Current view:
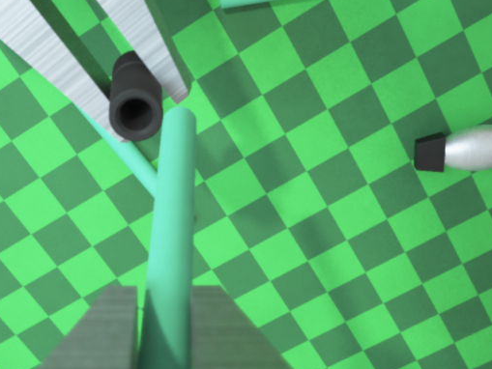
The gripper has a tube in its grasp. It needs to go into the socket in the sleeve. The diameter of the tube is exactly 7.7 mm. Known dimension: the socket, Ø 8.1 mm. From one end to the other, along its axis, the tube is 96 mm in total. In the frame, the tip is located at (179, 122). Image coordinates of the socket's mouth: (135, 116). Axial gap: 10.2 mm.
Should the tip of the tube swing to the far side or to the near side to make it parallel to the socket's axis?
far side
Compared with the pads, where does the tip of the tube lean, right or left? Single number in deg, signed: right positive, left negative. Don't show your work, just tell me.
3
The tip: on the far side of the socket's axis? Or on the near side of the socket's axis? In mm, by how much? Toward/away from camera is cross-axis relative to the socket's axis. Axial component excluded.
near side, 2.2 mm
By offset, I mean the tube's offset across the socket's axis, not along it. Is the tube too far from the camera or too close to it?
Too close to the camera, by 2.2 mm.
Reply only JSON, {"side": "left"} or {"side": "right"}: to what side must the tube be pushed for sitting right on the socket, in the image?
{"side": "left"}
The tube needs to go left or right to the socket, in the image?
Left
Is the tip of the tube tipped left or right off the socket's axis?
right
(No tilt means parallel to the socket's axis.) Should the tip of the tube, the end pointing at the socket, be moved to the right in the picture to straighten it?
No
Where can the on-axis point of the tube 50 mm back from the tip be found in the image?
(172, 240)
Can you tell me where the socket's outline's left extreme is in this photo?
(118, 116)
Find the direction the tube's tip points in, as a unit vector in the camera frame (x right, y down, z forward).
[0.04, -0.60, 0.80]
